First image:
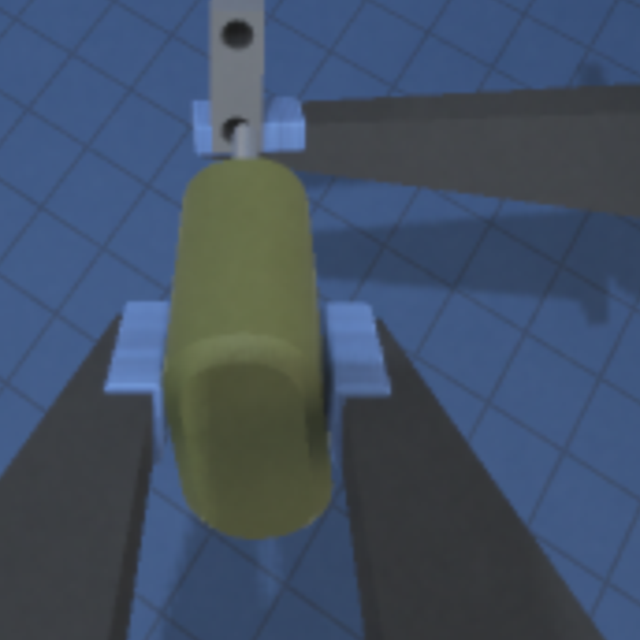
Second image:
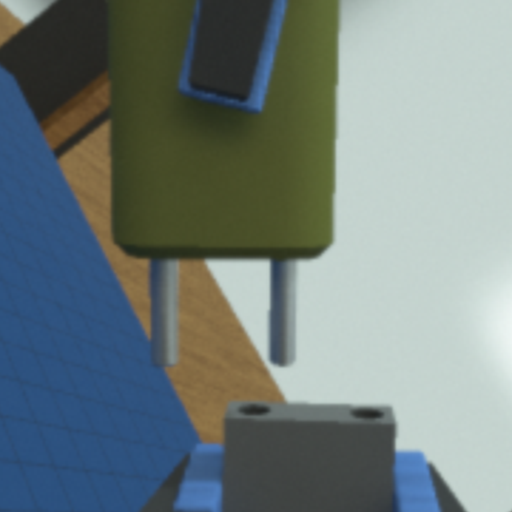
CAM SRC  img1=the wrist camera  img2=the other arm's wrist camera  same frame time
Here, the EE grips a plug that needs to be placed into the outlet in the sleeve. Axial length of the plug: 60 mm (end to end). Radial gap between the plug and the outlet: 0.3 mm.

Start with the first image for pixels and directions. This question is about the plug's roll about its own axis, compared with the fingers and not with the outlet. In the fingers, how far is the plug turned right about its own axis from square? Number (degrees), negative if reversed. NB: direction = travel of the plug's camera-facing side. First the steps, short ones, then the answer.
Across its tip, its midline runs from (240, 180) to (264, 178)
Square in the fingers, that would run from (240, 179) to (264, 180)
So it's rolled about 7° left
Final answer: -7
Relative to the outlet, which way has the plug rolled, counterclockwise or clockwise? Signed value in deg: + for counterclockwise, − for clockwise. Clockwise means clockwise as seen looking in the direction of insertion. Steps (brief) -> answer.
Across its tip, its midline runs from (240, 180) to (264, 178)
Matched to the outlet, that would run from (240, 179) to (264, 180)
So it's rolled about 7° counterclockwise
Final answer: 7
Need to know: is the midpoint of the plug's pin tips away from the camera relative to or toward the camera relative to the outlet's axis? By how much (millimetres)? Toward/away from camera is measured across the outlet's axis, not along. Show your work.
The first image: tip at (252, 179), outlet at (236, 84)
The second image: tip at (223, 364), outlet at (310, 411)
Let g be the gap along the axis, d the offset away from the first image's camera, and s the offset to the right in the first image
s ≈ 3.0 mm
In the first image it looks 16.6 mm out along the axis: 0.46 g + 0.89 d - 0.02 s = 16.6
In the second image it looks 7.2 mm out along the axis: 0.95 g - 0.32 s = 7.2
Solving: g = 8.6 mm, d = 14.3 mm
Final answer: Away, 14.3 mm
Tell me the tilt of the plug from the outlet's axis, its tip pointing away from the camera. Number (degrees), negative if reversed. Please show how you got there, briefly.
Tip at (252, 179)
50 mm back along its center line: (250, 392)
If it were straight, that would be at (252, 390)
The difference has a component of 2.8 px away from the camera
At about 5.72 px/mm, that's 2.8 / 5.72 = 0.5 mm
Its back end leans asin(0.5 / 50) = 1° that way, so its tip points toward the camera
Final answer: -1
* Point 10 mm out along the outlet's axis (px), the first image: (236, 112)
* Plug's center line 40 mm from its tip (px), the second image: (225, 112)
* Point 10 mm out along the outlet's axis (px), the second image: (312, 353)
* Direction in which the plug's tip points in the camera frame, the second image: [-0.02, 0.99, 0.16]
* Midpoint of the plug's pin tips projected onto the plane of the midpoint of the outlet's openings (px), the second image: (223, 414)
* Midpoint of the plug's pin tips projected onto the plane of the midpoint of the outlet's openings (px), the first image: (252, 154)
